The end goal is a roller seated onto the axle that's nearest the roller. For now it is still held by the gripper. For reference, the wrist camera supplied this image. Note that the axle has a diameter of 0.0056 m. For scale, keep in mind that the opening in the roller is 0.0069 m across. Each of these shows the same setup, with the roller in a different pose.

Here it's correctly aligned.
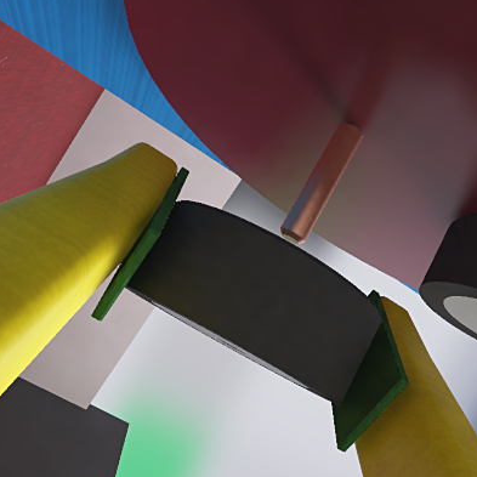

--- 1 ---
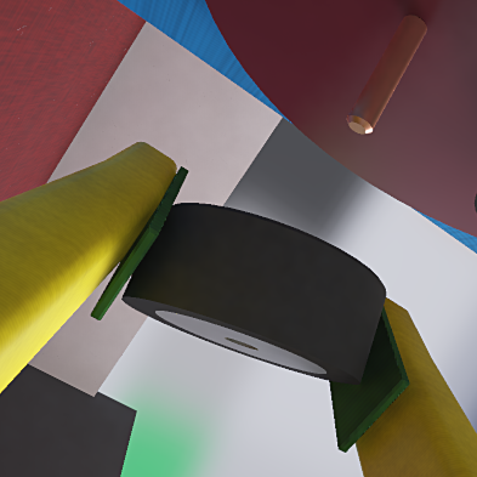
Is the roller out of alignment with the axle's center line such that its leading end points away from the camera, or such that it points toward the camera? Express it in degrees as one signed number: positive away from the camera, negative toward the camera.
3
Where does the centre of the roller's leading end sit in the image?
[273, 256]
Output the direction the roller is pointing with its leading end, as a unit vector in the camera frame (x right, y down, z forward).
[0.32, -0.90, 0.29]

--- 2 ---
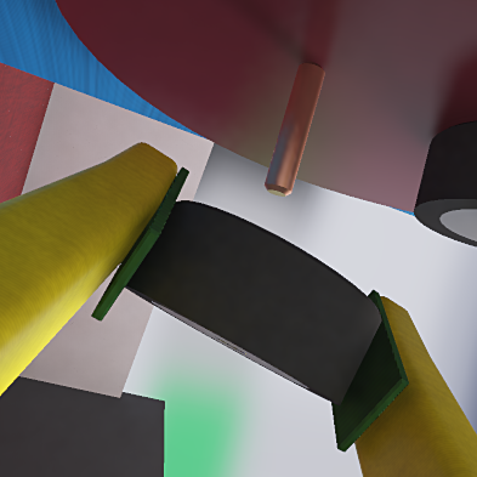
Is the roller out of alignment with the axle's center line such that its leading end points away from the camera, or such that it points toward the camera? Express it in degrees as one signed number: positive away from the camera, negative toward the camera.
4
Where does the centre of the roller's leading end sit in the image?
[276, 263]
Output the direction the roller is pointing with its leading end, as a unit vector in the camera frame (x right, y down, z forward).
[0.47, -0.85, 0.25]

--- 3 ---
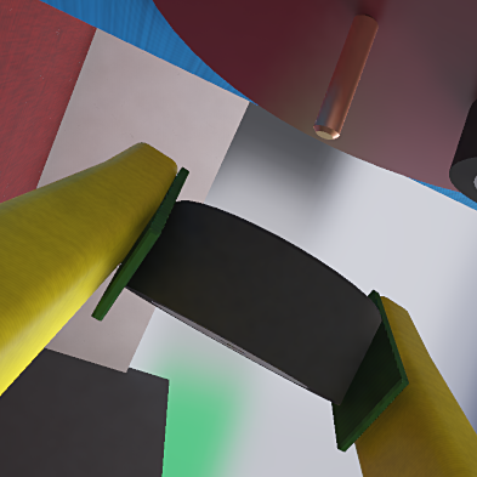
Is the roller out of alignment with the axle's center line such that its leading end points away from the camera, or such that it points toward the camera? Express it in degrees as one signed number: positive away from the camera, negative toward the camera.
5
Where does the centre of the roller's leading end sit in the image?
[276, 263]
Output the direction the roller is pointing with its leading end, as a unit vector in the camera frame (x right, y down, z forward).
[0.47, -0.85, 0.25]

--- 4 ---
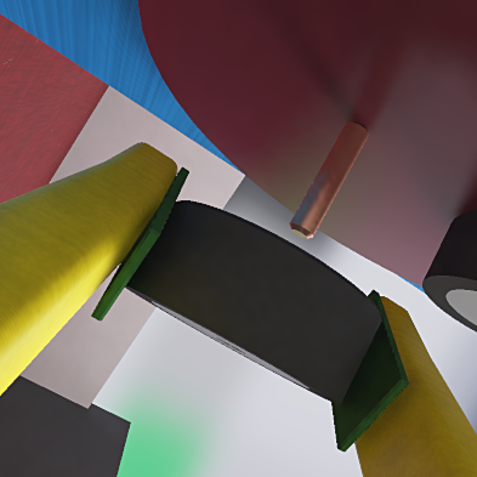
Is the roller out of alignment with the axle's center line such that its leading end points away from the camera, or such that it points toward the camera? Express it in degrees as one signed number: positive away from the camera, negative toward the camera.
0
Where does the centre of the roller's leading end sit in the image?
[276, 263]
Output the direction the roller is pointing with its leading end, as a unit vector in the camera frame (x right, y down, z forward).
[0.47, -0.85, 0.25]

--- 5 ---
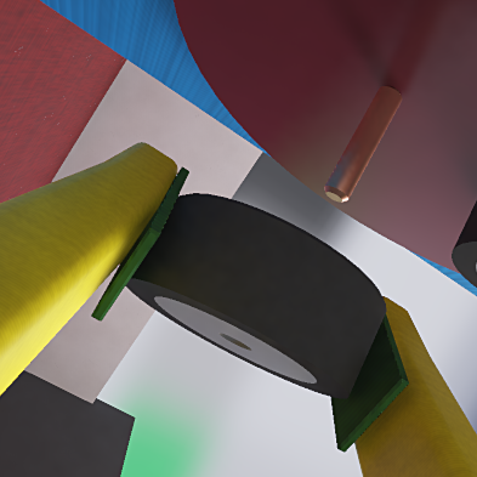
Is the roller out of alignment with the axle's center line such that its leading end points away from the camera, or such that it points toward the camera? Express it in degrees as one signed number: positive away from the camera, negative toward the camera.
5
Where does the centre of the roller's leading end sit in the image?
[278, 259]
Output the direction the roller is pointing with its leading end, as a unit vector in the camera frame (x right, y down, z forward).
[0.43, -0.84, 0.33]

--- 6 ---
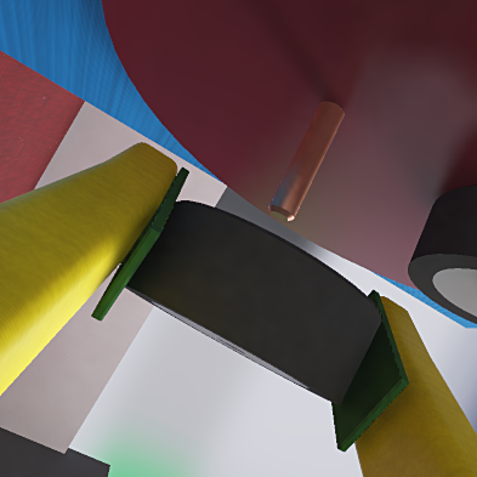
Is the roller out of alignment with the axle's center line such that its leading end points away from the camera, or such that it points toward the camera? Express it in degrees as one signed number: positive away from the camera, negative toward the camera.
-4
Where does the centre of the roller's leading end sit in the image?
[276, 263]
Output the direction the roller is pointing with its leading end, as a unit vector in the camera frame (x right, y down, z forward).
[0.47, -0.85, 0.25]
